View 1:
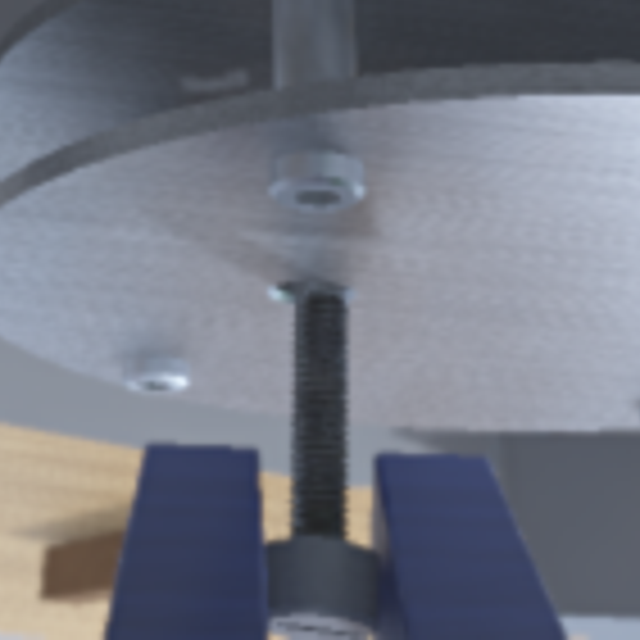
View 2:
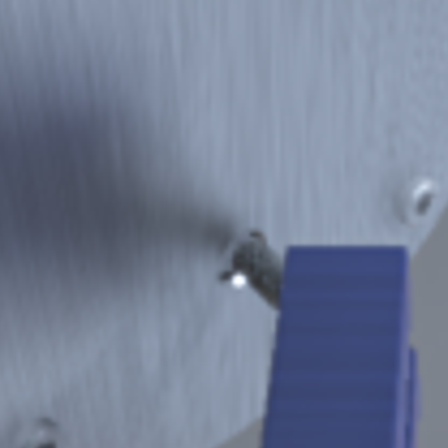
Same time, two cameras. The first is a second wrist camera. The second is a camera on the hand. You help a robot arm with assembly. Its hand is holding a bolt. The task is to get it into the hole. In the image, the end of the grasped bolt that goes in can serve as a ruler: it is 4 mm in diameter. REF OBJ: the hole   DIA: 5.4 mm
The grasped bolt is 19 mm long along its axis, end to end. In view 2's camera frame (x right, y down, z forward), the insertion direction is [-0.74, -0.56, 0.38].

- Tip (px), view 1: (321, 301)
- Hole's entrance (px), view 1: (311, 293)
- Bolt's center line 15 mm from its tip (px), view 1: (318, 548)
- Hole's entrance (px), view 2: (241, 258)
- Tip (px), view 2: (247, 252)
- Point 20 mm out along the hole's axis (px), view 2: (392, 372)
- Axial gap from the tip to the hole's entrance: 0.4 mm
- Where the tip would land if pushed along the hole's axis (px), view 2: (244, 250)
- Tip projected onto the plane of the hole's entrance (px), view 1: (321, 295)
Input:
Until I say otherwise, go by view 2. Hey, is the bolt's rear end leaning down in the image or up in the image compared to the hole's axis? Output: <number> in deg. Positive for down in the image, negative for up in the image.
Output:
7
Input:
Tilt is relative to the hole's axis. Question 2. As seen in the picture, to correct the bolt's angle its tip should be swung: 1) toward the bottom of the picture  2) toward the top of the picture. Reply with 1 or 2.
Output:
1
